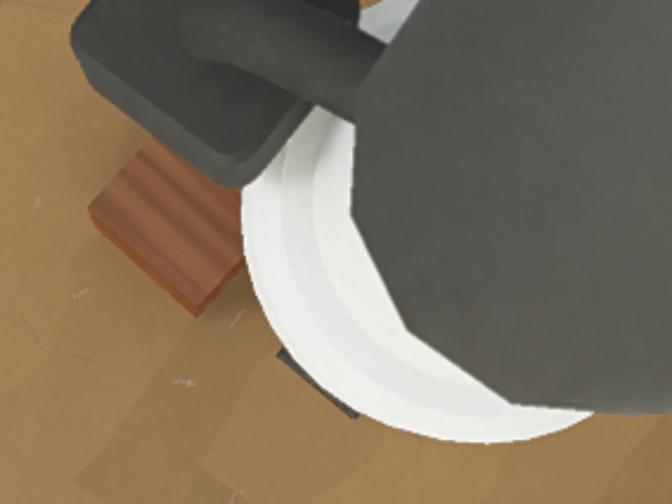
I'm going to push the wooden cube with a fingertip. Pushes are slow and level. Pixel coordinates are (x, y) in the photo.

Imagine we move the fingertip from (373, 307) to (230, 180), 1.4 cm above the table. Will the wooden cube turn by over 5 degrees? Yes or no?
Yes
